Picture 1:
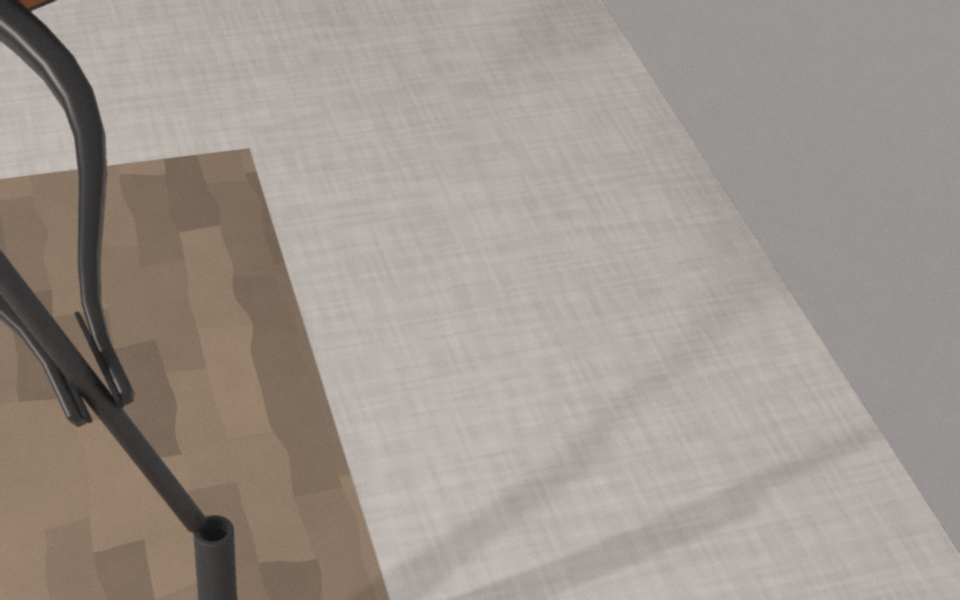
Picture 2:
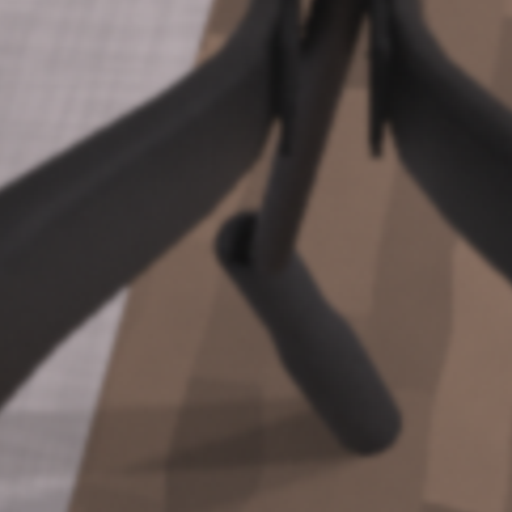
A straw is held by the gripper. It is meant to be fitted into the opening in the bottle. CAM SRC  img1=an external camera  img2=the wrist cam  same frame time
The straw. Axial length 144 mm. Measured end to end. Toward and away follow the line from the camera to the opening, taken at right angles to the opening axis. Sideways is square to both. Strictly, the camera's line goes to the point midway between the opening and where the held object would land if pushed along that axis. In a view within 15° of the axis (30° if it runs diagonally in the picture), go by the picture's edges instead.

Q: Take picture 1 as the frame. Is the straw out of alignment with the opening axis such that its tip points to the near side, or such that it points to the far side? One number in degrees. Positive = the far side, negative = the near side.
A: 5

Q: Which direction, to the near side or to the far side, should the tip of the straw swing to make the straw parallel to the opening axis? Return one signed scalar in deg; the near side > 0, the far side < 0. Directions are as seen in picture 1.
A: 5

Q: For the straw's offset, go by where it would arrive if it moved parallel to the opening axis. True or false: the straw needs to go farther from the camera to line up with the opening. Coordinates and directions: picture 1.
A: False

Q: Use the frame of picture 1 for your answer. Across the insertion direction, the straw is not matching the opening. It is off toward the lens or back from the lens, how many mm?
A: Back from the lens, 2.2 mm.

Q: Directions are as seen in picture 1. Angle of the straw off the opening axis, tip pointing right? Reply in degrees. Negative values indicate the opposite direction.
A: 20

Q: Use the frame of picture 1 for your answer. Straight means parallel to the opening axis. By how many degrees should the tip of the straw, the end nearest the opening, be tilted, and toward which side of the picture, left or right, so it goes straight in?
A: 20° to the left
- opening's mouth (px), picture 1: (213, 529)
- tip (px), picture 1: (196, 523)
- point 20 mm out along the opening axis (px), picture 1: (210, 486)
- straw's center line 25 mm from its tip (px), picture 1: (162, 479)
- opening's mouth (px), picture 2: (248, 240)
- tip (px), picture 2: (270, 255)
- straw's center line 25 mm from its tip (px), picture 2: (289, 187)
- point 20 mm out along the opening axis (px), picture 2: (212, 183)
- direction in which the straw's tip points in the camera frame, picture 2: [-0.16, 0.59, 0.79]
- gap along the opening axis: 1.3 mm
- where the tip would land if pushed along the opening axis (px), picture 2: (272, 258)
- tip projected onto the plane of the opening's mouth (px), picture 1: (196, 525)

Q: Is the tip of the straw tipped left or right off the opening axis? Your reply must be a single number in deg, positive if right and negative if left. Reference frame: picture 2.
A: -17

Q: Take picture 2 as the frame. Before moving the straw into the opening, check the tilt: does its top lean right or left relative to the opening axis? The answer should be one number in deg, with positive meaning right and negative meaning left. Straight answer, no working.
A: 17
